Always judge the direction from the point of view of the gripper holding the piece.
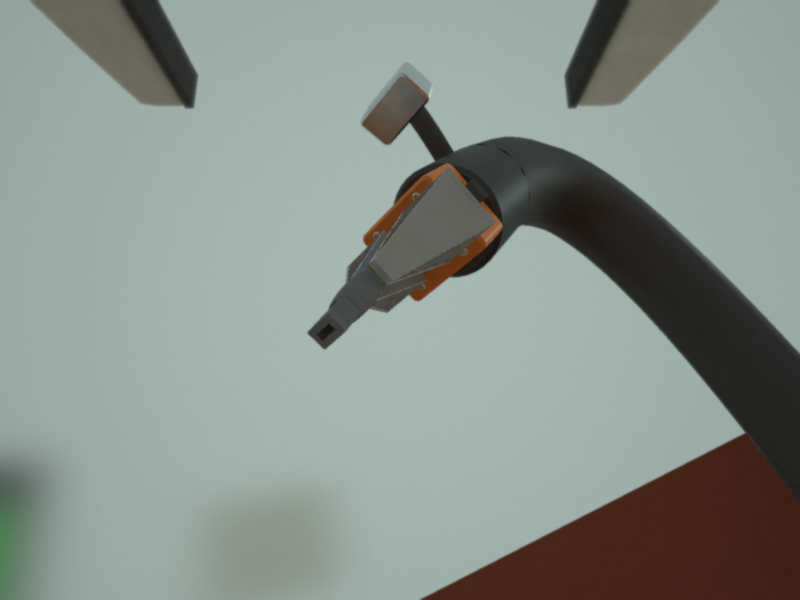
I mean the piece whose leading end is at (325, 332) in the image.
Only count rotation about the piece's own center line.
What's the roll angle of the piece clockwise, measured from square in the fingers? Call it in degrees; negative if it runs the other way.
0
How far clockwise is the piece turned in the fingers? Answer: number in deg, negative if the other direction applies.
0
